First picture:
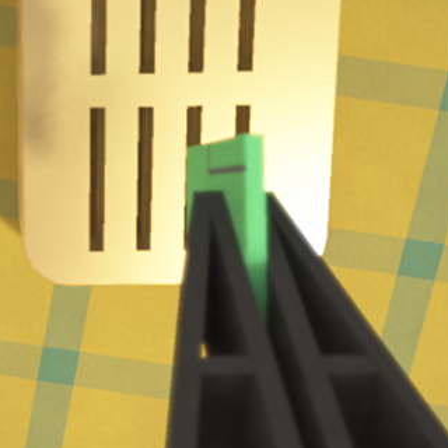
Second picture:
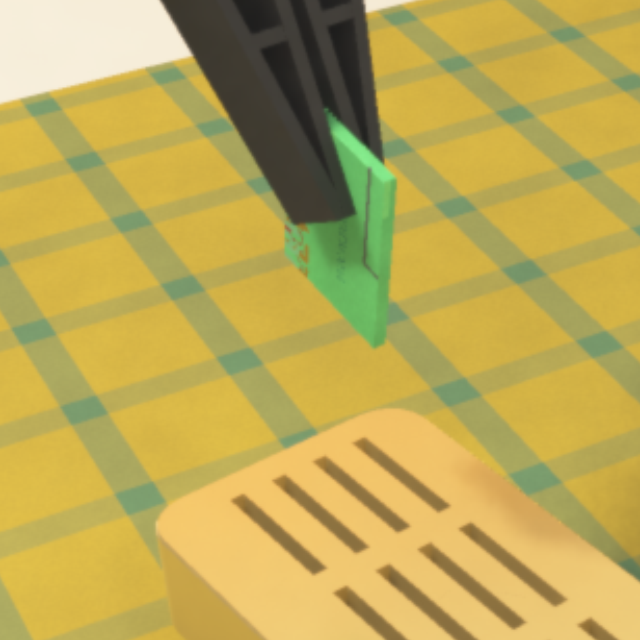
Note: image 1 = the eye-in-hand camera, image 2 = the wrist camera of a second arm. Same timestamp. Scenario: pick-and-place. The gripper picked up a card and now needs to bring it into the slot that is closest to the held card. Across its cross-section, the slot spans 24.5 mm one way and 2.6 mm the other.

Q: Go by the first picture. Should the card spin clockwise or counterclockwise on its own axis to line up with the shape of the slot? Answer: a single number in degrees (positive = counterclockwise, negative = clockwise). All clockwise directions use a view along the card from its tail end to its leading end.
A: 0
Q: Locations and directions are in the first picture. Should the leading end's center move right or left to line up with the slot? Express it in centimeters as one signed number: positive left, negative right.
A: 0.1
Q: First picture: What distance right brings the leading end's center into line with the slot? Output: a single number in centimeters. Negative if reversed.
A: -0.1
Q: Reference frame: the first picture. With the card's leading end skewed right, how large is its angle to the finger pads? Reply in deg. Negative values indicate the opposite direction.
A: 0
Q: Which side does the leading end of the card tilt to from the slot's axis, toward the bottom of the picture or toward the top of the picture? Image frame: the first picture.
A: Down
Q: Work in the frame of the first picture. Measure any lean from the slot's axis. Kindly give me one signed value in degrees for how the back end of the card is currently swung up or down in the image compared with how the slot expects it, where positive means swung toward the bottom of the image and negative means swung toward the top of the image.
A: -13°
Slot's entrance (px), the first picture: (144, 179)
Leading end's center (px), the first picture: (194, 238)
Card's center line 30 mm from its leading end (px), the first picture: (251, 248)
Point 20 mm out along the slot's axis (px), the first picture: (164, 208)
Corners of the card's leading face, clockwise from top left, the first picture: (185, 147), (201, 147), (203, 329), (187, 329)
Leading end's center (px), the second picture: (334, 299)
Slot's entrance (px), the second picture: (360, 493)
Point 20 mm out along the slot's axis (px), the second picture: (349, 390)
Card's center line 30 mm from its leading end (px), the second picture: (341, 143)
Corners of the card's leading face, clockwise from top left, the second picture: (284, 255), (296, 250), (385, 344), (373, 350)
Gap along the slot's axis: 3.7 cm
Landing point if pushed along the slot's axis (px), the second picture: (354, 496)
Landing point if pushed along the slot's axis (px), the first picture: (151, 179)
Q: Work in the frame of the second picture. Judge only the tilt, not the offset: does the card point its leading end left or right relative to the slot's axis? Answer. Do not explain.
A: Left
